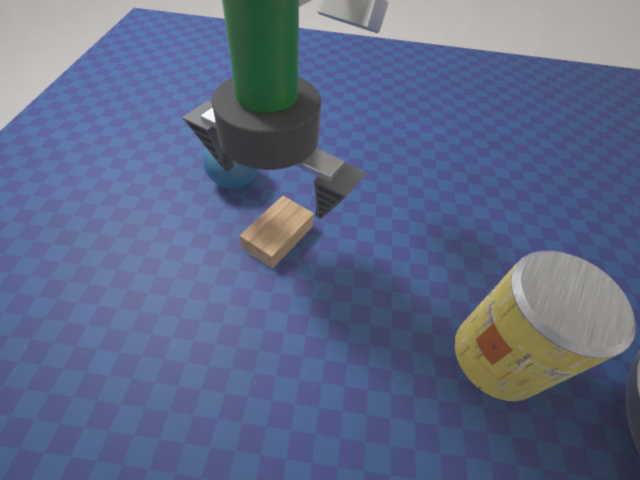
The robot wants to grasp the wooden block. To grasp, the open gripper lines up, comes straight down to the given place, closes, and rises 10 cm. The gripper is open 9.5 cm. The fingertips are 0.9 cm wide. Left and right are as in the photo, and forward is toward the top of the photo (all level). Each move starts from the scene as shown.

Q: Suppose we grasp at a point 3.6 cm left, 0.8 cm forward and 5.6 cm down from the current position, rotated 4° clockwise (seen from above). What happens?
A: A finger hits the wooden block on the way in.

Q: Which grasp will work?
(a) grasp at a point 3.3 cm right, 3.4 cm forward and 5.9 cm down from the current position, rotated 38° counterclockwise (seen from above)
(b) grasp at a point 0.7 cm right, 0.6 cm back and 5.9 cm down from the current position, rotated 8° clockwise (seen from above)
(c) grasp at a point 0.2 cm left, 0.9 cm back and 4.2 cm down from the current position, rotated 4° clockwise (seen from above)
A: (b)

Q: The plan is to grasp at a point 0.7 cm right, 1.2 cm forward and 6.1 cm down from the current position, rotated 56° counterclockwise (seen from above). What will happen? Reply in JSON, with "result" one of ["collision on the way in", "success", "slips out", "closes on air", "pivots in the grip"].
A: {"result": "slips out"}

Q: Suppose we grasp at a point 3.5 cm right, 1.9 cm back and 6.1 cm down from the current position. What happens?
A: A finger hits the wooden block on the way in.
